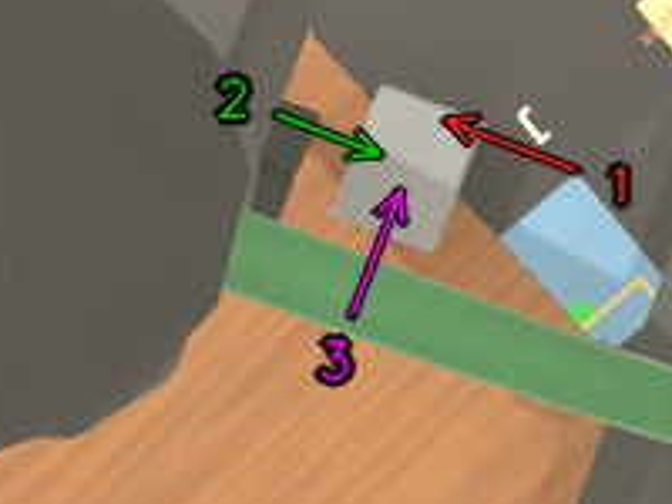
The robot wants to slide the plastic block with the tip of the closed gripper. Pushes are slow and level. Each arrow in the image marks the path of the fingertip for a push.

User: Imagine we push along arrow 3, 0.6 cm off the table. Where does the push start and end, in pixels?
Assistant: From (351, 315) to (400, 192)

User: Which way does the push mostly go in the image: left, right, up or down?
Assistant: up

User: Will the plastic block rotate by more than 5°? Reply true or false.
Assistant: false
